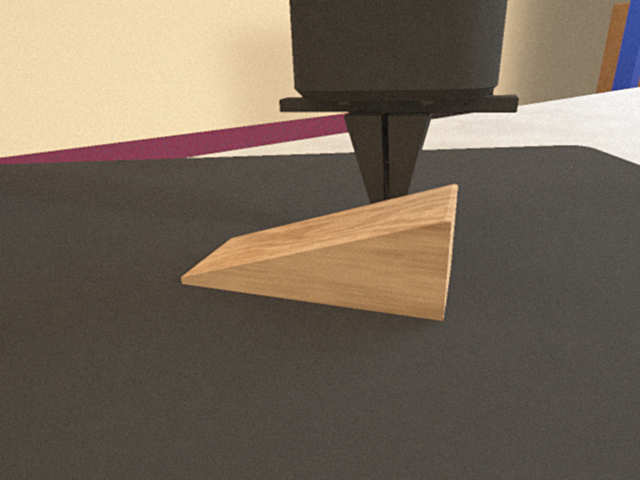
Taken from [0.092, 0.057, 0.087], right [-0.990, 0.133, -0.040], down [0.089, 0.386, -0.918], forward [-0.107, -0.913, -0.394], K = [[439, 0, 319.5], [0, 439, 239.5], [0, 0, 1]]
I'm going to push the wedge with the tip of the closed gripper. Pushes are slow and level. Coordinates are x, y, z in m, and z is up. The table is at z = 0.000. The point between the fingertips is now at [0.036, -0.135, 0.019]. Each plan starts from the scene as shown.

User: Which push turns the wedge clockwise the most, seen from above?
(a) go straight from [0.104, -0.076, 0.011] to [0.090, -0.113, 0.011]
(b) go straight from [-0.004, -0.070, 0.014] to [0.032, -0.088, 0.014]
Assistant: (a)

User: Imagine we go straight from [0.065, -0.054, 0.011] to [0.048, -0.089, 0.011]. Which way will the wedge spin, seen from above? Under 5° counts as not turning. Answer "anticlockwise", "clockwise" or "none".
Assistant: anticlockwise

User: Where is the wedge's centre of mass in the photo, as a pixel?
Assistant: [351, 252]

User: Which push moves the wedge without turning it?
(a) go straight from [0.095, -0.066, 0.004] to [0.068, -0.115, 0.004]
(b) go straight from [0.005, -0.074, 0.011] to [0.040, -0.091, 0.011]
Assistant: (b)

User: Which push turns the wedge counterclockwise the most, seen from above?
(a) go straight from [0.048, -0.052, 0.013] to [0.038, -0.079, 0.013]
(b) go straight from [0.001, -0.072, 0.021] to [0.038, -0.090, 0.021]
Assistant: (a)
